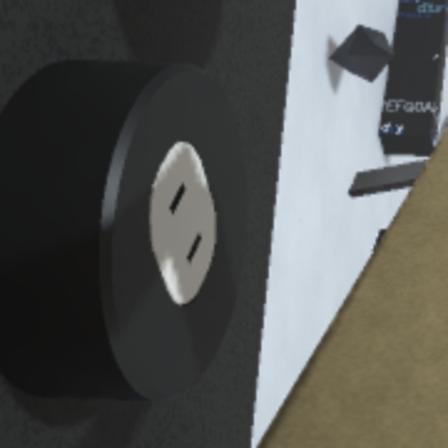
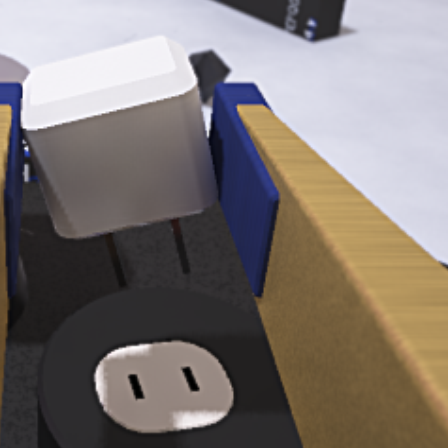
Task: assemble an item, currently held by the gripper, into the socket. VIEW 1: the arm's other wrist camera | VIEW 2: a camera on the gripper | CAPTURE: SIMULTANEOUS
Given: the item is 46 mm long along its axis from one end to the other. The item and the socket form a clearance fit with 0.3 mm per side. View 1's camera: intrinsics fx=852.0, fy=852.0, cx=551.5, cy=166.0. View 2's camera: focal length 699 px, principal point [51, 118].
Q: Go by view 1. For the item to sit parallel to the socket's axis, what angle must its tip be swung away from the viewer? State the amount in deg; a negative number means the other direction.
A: -10

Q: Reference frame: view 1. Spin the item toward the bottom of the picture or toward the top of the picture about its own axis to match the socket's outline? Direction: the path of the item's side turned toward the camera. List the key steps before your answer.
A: Across its tip, its midline runs from [350, 181] to [377, 245]
Matched to the socket, that would run from [349, 185] to [378, 241]
So it's rolled about 10° toward the top of the picture
Answer: Down

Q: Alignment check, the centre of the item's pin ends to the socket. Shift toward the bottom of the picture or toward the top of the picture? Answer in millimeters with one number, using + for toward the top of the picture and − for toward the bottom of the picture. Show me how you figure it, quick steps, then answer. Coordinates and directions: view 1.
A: Tip at [364, 214], socket at [186, 223]
Gap along the axis ≈ 33.6 mm
Pushed straight in, it lands at [177, 208]
Its miss has a component of 15.3 px toward the top of the picture
Scale that way ≈ 5.5 px/mm
Offset = 15.3 / 5.5 = 2.8 mm
Answer: -2.8

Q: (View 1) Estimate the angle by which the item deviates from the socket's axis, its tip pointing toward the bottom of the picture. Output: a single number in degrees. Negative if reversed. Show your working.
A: Tip at [364, 214]
10 mm back along its center line: [416, 205]
If it were straight, that would be at [419, 216]
The difference has a component of 11.2 px toward the top of the picture
At about 5.58 px/mm, that's 11.2 / 5.58 = 2.0 mm
Its back end leans asin(2.0 / 10) = 12° that way, so its tip points toward the bottom of the picture
Answer: +12
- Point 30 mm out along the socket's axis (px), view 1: [348, 229]
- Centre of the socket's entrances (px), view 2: [163, 382]
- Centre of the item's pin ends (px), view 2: [153, 270]
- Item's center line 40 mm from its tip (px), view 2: [107, 99]
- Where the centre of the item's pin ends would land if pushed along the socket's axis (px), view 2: [143, 389]
